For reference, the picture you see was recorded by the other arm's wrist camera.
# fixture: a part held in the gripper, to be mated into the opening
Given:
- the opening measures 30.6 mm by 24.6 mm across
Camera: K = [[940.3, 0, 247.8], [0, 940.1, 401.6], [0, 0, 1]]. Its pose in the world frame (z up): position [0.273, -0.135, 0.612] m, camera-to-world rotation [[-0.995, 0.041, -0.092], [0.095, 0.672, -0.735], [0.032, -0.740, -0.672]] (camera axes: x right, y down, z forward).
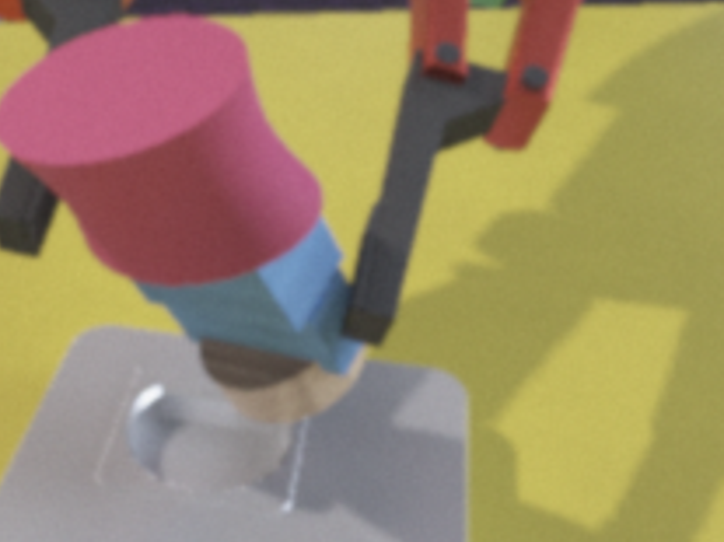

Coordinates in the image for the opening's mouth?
(209, 429)

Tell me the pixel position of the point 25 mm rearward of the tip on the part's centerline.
(233, 270)

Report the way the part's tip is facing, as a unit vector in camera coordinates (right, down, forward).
[0.44, 0.55, 0.71]

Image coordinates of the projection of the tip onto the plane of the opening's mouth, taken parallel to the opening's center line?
(289, 437)

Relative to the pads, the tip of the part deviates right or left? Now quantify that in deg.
Right, 34°

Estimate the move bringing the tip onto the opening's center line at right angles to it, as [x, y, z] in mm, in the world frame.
[15.2, -3.2, 0.0]

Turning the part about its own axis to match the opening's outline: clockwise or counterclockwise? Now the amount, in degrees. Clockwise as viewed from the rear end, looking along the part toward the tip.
Counterclockwise, 25°

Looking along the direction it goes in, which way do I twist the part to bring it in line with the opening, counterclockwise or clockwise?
Twist it 25° counterclockwise.

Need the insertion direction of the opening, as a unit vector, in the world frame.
[0.00, 0.00, -1.00]

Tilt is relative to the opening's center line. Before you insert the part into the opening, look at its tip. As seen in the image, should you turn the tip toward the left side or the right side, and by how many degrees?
The left side, 27 degrees

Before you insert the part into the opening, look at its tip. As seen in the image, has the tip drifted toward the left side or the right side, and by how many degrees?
The right side, 27 degrees

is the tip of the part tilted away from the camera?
yes

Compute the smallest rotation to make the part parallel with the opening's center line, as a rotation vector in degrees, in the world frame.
[6, -29, 0]

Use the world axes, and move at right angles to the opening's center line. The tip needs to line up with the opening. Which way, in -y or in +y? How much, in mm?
-y, 3 mm

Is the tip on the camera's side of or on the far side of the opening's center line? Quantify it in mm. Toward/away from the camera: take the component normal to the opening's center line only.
Camera's side, 1 mm
